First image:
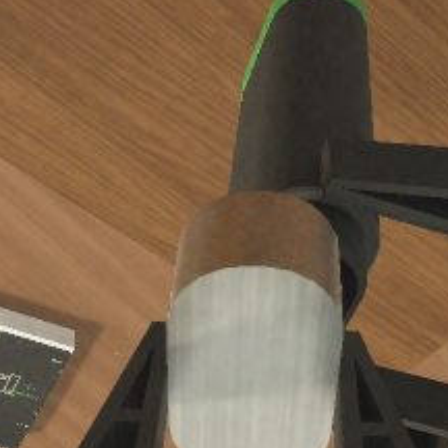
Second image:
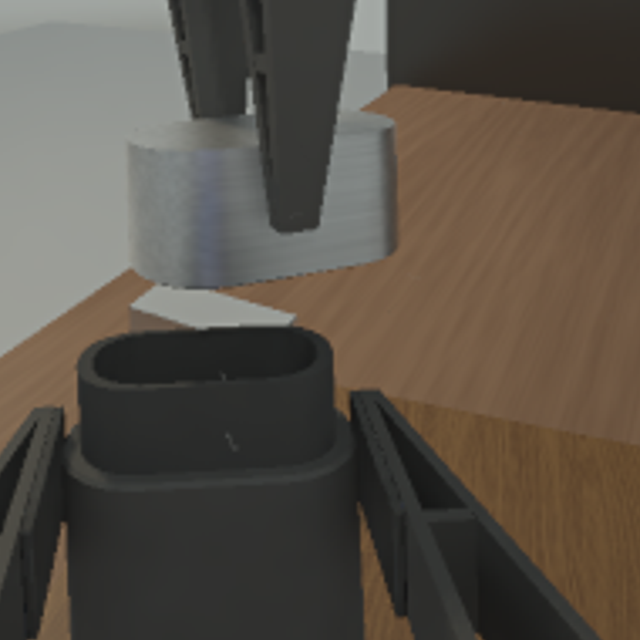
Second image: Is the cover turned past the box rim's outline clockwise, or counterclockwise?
counterclockwise
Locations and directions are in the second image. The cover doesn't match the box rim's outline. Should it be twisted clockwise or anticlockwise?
clockwise
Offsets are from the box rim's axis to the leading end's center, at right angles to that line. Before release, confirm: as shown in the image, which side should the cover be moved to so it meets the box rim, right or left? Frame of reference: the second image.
Left
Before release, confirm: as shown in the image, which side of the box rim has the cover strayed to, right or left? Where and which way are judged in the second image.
Right
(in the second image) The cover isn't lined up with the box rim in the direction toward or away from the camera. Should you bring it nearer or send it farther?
Nearer
